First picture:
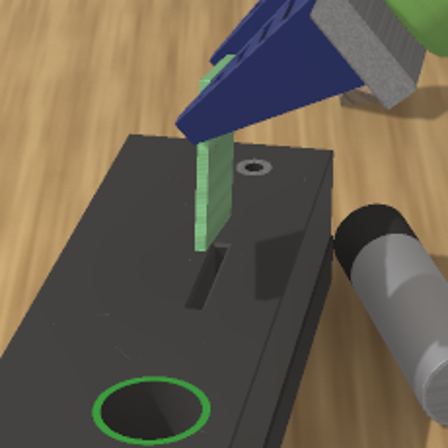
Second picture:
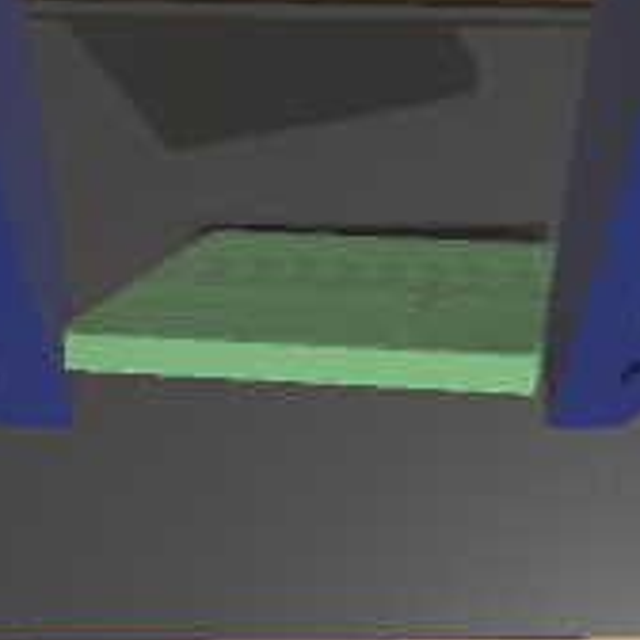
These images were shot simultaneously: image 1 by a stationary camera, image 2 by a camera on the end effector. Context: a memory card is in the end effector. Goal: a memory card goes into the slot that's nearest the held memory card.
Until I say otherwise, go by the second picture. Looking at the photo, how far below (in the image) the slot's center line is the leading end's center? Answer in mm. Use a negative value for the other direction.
-1.3
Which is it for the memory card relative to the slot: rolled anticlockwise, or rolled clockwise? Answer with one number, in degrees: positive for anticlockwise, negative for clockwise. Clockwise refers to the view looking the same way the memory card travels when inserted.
0
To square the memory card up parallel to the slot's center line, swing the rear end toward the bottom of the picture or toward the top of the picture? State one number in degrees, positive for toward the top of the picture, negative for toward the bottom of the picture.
0
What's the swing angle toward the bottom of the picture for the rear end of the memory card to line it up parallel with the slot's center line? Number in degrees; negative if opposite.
0
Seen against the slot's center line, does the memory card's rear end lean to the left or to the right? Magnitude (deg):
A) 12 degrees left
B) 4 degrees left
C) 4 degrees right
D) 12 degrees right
A
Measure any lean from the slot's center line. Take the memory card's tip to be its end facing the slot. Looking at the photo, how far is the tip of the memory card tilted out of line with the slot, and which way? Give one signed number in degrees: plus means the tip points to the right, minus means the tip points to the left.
12°
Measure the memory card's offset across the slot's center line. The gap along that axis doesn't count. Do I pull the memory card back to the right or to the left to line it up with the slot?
left
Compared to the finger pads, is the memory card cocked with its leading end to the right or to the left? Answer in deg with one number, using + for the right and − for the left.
11
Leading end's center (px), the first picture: (213, 233)
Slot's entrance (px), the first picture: (208, 274)
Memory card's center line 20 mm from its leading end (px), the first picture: (216, 131)
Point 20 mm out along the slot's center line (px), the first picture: (206, 183)
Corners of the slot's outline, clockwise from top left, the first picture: (214, 243), (227, 245), (201, 307), (187, 306)
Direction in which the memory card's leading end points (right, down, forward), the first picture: [-0.03, 0.91, 0.42]
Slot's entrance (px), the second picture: (370, 246)
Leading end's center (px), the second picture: (390, 252)
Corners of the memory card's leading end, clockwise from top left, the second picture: (216, 229), (570, 244), (568, 276), (217, 260)
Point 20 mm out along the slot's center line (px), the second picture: (385, 302)
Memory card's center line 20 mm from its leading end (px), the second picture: (336, 312)
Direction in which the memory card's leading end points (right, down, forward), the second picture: [0.14, -0.35, 0.93]
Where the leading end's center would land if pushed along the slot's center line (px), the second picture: (382, 228)
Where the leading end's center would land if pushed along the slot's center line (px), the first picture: (214, 277)
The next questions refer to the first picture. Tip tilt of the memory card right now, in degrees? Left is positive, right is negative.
+3°
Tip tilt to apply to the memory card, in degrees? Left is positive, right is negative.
-3°
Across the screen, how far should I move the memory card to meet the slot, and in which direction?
1.1 mm to the left
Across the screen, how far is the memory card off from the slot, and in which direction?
1.1 mm to the right
